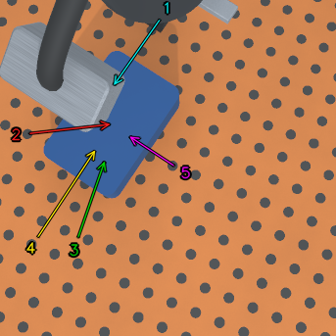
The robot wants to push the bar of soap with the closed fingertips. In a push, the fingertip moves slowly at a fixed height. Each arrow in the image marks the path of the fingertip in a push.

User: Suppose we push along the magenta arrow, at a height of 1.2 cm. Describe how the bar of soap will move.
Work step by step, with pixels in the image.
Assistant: The push goes from (173, 165) to (130, 137).
In the image, it goes mostly left.
The center of mass is at (114, 125).
The push's line passes through the center of mass.
Pushing left, through the center of mass, slides it with almost no turn.
Answer: It slides along with almost no turn.
